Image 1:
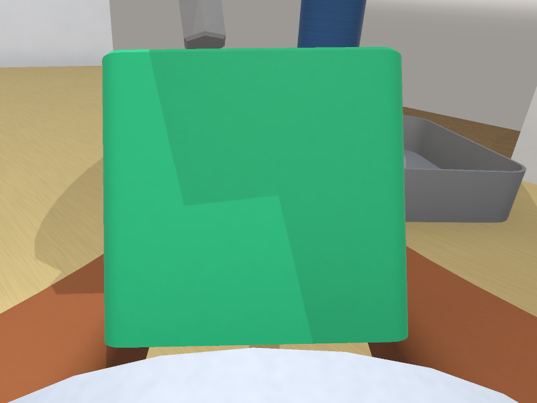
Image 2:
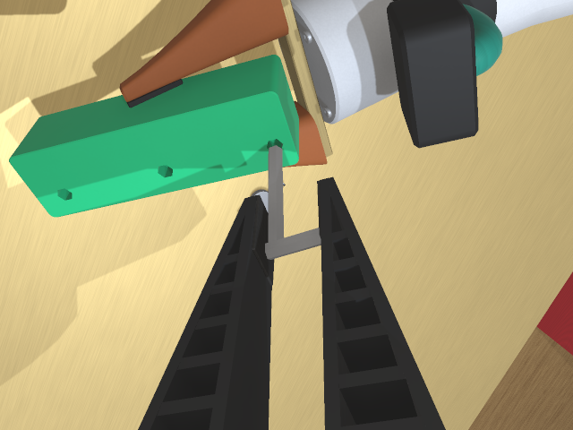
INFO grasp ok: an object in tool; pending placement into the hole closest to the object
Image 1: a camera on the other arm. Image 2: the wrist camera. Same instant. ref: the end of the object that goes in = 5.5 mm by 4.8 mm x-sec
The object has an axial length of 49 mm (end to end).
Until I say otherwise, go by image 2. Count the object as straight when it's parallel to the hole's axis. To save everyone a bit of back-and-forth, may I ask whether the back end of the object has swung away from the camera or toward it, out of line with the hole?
Away

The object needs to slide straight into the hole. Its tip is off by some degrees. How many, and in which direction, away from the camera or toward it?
6 degrees, toward the camera.

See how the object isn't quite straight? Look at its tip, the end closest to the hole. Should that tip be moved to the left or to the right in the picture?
Right

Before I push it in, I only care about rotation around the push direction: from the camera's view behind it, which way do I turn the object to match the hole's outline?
Clockwise

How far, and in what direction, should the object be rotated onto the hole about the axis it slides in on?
8 degrees clockwise
